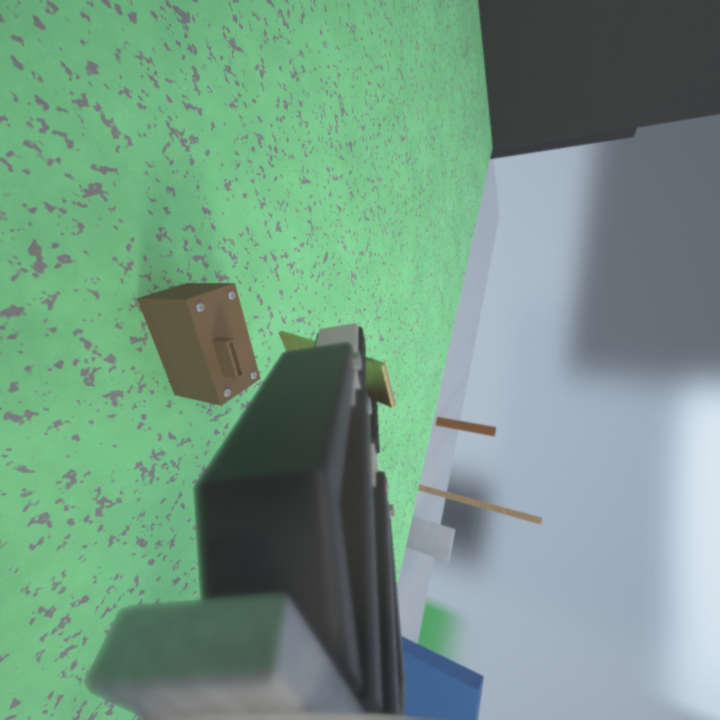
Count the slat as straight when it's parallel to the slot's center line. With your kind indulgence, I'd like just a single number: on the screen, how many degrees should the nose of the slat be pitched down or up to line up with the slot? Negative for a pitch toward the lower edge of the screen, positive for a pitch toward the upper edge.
-8.8°
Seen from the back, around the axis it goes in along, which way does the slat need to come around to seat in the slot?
Clockwise
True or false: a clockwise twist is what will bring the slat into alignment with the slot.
True
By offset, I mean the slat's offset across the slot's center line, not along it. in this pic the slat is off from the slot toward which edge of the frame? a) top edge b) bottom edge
a
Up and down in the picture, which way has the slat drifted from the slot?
Up
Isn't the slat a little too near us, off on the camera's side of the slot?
Yes
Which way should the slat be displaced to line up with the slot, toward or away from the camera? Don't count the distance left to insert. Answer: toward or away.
away
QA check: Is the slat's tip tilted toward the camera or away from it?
The tip is tilted 15.0° away from the camera.
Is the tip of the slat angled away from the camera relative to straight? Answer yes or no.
yes
